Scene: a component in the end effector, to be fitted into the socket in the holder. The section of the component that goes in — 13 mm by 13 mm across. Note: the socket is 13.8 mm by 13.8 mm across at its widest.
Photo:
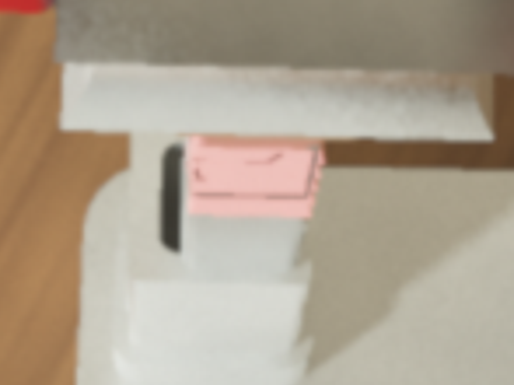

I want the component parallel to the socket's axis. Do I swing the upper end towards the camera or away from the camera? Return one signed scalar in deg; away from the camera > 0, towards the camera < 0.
1.5
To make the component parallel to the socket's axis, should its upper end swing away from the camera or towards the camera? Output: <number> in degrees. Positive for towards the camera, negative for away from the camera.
-1.5
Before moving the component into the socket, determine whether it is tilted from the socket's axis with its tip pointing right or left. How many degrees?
0.2° left
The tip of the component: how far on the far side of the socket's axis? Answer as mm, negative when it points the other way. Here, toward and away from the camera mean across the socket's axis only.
-2
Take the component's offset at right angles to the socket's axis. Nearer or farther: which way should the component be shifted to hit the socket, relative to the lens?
Farther
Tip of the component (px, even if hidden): (240, 219)
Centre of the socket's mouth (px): (220, 198)
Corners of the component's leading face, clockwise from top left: (186, 166), (296, 169), (295, 273), (184, 270)
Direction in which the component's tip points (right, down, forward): [0.01, 0.28, 0.96]
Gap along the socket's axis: 0 mm
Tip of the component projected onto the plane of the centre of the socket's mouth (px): (240, 220)
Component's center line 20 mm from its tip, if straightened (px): (250, 141)
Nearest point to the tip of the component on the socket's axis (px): (220, 197)
